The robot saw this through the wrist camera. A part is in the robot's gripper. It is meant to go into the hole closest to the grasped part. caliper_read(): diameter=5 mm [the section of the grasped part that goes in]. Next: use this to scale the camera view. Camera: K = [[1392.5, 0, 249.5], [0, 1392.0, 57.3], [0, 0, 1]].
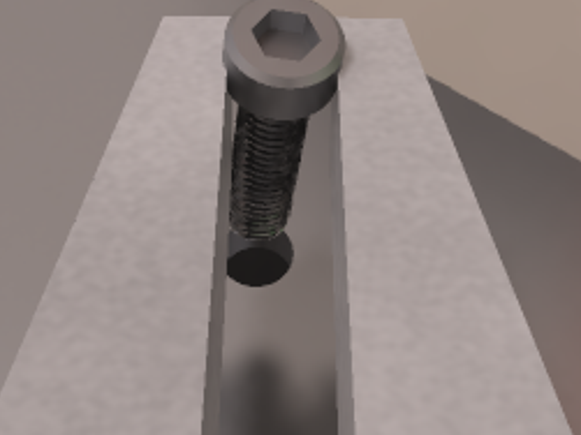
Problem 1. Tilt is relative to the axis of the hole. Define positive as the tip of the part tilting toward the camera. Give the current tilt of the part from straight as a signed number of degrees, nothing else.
2
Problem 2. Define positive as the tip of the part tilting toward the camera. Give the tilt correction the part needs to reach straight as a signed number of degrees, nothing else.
-2
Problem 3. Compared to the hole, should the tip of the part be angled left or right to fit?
Right.
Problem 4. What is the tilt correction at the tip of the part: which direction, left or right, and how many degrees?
Right, 5°
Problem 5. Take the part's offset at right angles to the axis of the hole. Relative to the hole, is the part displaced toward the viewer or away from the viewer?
Toward the viewer
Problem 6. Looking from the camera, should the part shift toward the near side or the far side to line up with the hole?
Far side
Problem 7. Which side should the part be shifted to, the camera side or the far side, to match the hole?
The far side, 5 mm.
